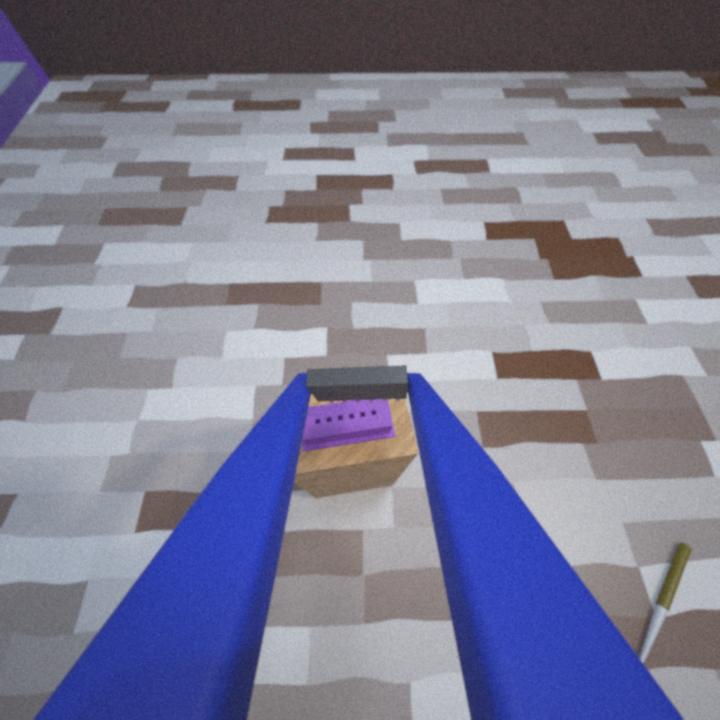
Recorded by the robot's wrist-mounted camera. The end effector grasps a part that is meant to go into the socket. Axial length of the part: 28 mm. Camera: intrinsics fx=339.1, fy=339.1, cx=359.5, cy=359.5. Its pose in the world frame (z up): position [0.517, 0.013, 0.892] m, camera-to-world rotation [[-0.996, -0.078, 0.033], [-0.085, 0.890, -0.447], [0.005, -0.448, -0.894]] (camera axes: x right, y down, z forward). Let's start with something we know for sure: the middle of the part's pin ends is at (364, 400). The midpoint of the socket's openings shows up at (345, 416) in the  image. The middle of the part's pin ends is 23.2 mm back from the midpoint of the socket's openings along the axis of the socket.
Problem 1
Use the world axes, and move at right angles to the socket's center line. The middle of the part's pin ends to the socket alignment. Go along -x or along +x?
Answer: +x
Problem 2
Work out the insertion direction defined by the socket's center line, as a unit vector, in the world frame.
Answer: [0.00, 0.00, -1.00]
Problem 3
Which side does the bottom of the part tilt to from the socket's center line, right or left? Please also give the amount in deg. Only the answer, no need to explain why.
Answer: 6° right
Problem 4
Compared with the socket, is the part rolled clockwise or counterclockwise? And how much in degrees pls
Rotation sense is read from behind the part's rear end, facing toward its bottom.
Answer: 9° clockwise
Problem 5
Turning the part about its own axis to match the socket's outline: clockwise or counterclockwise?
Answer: Counterclockwise
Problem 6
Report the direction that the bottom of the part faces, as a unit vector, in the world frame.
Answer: [-0.10, -0.09, -0.99]
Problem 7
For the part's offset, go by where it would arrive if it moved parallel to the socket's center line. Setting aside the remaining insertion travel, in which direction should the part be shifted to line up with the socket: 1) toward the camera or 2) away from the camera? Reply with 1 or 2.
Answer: 2
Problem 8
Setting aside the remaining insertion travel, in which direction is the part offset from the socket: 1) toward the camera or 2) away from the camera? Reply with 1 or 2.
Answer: 1
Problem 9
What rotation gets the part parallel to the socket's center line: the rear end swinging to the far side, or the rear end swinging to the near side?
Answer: Far side
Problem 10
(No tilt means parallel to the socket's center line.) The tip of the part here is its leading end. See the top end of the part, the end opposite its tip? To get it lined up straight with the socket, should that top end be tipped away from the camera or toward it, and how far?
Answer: Away from the camera, 4 degrees.
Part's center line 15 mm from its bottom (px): (360, 388)
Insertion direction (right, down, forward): [-0.01, 0.45, 0.89]
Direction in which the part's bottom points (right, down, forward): [0.10, 0.37, 0.92]
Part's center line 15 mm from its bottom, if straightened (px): (365, 385)
